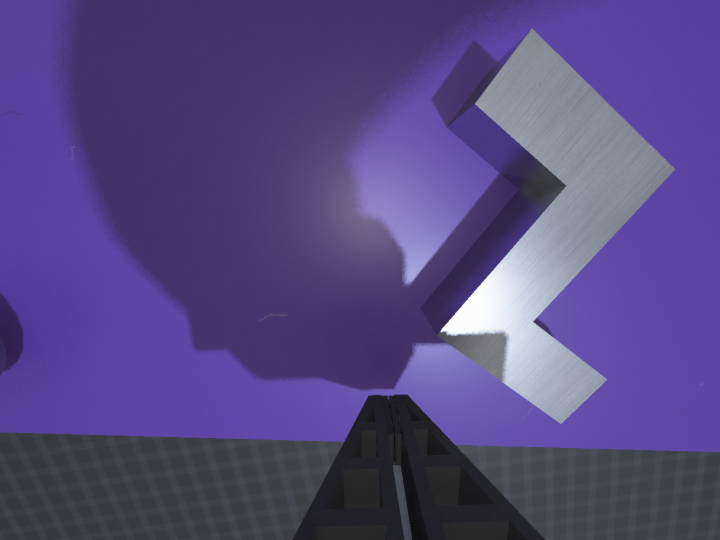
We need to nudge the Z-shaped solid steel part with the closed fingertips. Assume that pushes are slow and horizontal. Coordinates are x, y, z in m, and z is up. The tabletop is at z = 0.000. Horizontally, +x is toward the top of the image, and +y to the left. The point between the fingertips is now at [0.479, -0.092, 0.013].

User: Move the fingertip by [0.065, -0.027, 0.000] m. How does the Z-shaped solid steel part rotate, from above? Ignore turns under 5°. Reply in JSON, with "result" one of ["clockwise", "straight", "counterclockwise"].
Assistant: {"result": "clockwise"}

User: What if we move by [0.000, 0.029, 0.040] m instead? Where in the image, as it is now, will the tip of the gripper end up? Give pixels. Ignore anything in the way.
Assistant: [280, 530]
